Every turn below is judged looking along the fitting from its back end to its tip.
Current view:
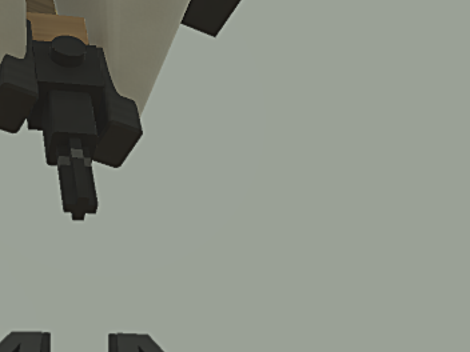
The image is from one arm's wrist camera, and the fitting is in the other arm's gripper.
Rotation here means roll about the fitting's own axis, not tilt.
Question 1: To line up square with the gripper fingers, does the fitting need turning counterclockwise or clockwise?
counterclockwise
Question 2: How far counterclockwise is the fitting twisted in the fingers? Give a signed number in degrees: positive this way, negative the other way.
-17.4
